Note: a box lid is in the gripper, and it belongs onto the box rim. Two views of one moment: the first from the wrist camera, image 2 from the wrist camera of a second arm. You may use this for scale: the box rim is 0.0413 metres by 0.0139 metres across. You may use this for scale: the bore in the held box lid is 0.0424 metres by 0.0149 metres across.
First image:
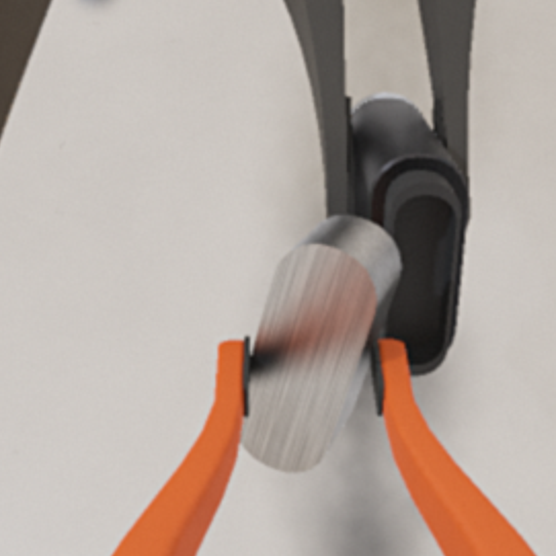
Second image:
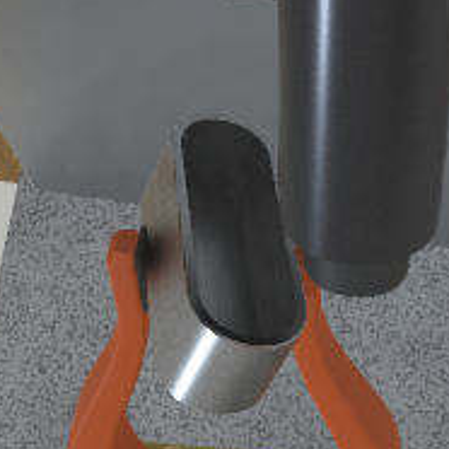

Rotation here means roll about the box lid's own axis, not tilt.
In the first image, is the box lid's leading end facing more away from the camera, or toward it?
Away
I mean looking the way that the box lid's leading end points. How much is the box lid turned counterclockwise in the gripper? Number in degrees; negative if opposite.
-15
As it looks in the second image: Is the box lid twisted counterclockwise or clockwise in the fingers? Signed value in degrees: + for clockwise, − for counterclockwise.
-15
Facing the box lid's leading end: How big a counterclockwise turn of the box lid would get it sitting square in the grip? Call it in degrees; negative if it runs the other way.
-15
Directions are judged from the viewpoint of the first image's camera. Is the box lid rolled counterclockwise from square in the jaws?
No
